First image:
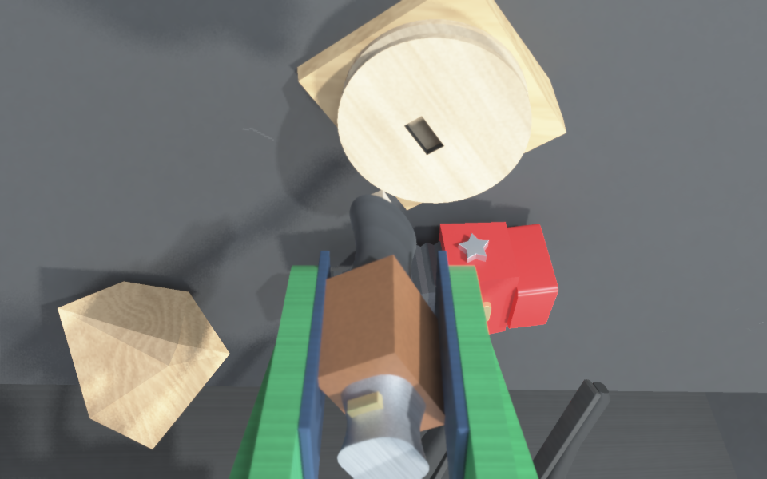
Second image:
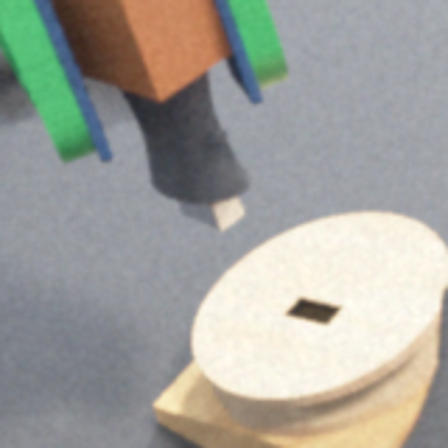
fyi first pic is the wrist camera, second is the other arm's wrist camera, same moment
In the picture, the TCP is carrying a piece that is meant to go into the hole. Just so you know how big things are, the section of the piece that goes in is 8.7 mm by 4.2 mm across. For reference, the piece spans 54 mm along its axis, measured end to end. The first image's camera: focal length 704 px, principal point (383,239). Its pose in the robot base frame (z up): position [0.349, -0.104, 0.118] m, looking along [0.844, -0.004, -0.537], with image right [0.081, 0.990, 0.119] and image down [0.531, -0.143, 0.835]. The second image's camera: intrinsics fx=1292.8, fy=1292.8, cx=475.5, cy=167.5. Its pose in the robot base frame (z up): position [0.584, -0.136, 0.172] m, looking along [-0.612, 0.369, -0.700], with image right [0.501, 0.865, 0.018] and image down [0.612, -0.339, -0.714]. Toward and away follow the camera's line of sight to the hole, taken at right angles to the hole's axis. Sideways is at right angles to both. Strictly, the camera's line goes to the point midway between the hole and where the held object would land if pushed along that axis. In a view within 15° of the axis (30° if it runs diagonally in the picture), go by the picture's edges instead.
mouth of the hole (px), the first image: (424,135)
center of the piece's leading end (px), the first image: (383,208)
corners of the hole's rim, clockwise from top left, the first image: (403,125), (421,115), (444,146), (426,155)
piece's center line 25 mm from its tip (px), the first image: (383,305)
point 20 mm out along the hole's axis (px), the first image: (422,193)
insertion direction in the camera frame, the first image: [0.07, -0.67, 0.74]
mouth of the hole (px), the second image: (313,311)
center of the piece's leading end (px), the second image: (213,215)
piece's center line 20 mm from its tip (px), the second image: (166,93)
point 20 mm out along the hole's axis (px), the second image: (267,208)
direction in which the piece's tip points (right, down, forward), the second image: [0.20, 0.82, 0.54]
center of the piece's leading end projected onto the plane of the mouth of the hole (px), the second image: (271,336)
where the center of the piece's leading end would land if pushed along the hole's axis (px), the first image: (390,139)
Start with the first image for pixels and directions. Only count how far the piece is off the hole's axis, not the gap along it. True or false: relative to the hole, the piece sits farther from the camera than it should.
True
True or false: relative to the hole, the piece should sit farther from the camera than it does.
False
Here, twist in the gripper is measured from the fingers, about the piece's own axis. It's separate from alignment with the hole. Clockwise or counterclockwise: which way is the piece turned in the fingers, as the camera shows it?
counterclockwise
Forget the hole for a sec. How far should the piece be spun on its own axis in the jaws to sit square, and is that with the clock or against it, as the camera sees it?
27 degrees with the clock
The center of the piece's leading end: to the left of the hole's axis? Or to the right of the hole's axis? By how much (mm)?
7.1 mm left
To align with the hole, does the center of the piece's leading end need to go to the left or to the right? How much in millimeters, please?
7.1 mm right
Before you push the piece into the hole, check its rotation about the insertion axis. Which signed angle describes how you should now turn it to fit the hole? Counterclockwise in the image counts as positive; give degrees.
+8°
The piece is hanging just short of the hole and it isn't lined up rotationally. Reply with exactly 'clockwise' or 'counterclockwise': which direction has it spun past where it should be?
clockwise
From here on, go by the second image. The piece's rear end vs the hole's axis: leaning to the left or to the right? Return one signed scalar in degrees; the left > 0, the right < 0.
-4
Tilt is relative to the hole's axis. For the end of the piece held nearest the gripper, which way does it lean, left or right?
right
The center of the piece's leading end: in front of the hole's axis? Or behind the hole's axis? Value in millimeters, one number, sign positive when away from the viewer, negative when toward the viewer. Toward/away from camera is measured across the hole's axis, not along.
-1.4
